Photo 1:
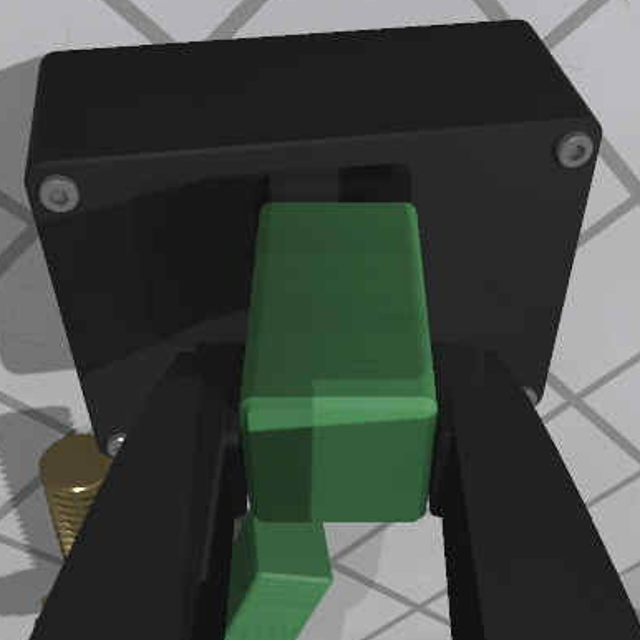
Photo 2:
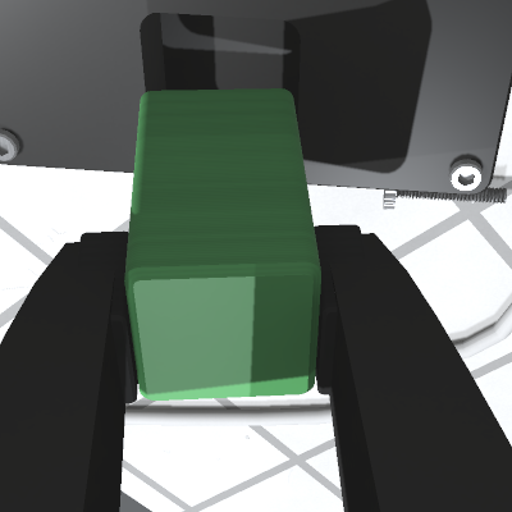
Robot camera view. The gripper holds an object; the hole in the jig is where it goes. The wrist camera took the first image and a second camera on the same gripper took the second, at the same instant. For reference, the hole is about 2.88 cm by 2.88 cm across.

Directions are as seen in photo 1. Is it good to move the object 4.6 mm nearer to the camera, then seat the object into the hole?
Not yet. That move goes the wrong way. Tilt the object's tail end 9 degrees to the right and 3 degrees further from the camera, pivoting on its tip. Shift the object 4.6 mm further from the camera. Then push it straight in.
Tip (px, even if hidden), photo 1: x=338, y=262
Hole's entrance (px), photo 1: x=333, y=236
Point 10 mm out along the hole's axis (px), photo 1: x=342, y=268
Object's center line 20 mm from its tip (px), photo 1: x=338, y=338
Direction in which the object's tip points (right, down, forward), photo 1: [0.00, -0.71, 0.71]
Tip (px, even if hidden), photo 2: x=219, y=151
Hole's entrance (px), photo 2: x=221, y=90
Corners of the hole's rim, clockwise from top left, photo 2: x=137, y=11, x=301, y=20, x=296, y=161, x=151, y=152
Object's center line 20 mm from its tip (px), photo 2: x=221, y=220
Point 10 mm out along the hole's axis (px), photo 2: x=213, y=117
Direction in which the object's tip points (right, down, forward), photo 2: [-0.08, -0.68, 0.73]
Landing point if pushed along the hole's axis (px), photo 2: x=229, y=112
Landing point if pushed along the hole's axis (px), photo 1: x=326, y=216
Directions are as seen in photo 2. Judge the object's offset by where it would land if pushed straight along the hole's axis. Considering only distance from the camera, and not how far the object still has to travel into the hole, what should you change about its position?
Move it closer to the camera
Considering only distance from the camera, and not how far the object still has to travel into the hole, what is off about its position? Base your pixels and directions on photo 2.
It is too far from the camera
